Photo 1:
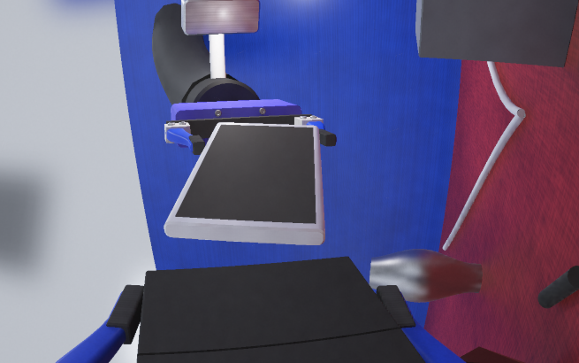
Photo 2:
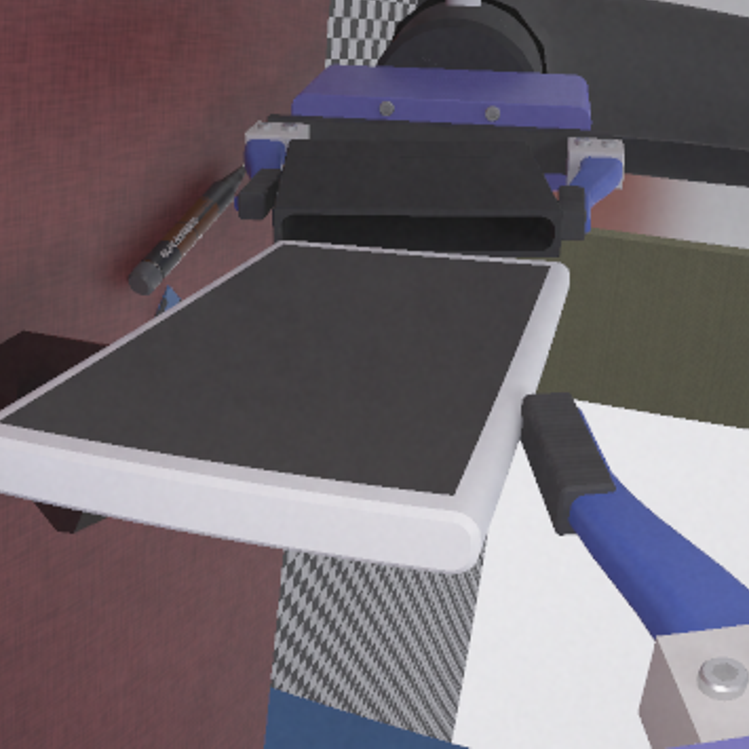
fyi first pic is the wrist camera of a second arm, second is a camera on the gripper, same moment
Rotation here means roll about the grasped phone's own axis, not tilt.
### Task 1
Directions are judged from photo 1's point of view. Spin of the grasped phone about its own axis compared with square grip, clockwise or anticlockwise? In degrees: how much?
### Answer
Anticlockwise, 2°
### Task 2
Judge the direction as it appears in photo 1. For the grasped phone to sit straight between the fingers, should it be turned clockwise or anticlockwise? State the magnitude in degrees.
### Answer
Clockwise, 2°
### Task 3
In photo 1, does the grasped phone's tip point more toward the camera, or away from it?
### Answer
Toward
